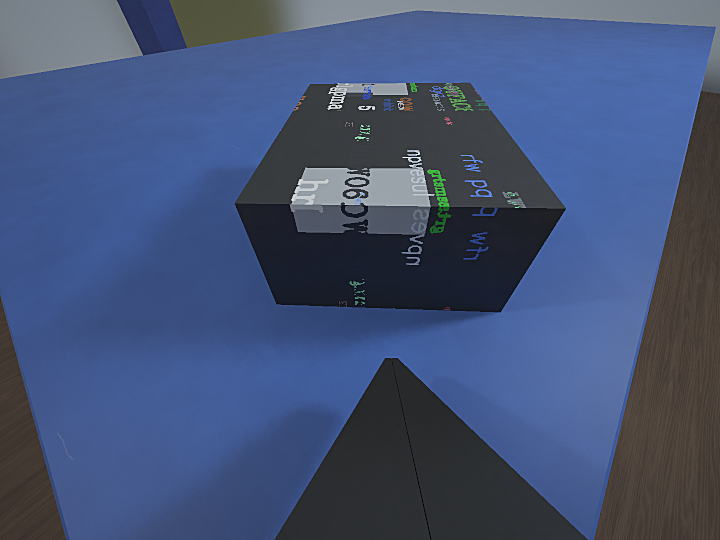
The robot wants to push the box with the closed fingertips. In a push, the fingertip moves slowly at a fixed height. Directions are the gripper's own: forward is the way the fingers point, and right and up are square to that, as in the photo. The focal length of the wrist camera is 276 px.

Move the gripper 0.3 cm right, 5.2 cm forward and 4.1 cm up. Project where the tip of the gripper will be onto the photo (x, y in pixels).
(388, 257)

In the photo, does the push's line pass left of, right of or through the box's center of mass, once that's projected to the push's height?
Through it

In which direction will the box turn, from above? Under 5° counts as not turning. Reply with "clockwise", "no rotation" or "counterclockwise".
no rotation
